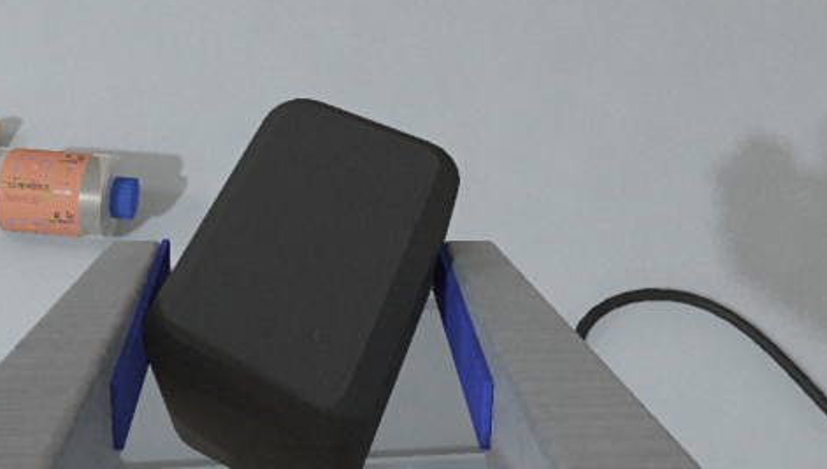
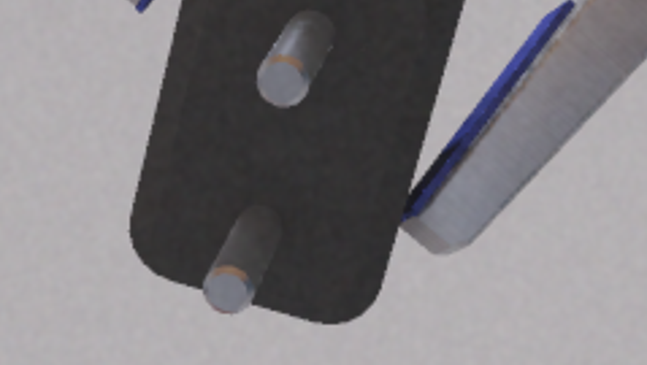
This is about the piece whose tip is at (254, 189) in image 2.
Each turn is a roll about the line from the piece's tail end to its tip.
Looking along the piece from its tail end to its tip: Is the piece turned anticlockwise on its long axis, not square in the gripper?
No
